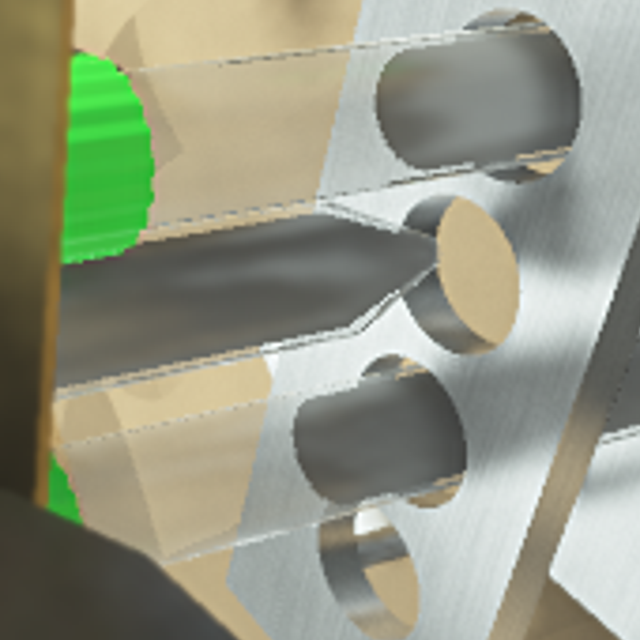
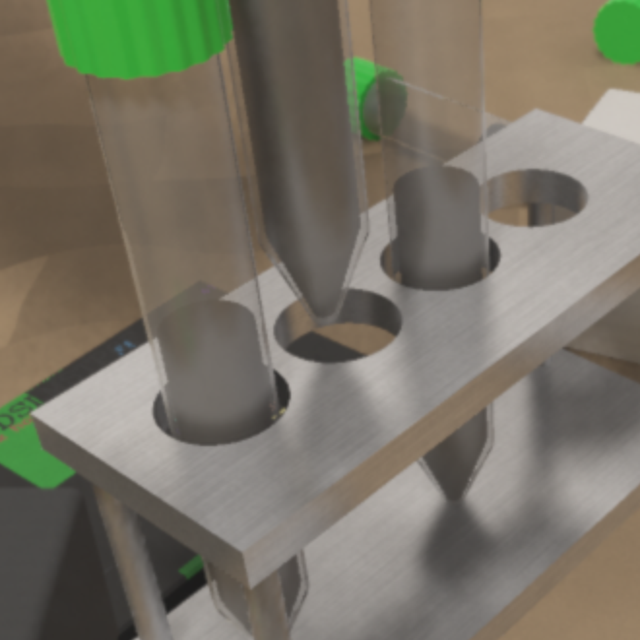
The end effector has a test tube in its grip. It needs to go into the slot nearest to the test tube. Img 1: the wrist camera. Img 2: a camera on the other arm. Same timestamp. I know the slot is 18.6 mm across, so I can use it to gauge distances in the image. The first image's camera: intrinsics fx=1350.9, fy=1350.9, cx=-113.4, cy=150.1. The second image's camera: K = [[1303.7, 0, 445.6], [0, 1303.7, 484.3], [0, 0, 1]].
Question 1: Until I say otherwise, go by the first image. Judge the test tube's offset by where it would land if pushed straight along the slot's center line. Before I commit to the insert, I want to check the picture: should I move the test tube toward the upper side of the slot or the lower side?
Move it toward the lower side in the picture.
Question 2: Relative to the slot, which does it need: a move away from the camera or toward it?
away
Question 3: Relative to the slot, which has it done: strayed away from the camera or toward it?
toward
